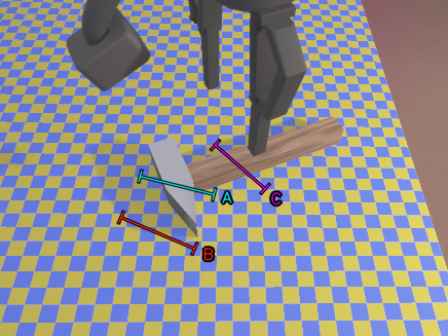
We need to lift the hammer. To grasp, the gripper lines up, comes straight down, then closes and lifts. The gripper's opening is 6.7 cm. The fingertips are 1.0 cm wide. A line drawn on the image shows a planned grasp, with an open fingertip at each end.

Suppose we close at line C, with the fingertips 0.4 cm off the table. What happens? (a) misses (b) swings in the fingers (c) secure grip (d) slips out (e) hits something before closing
b
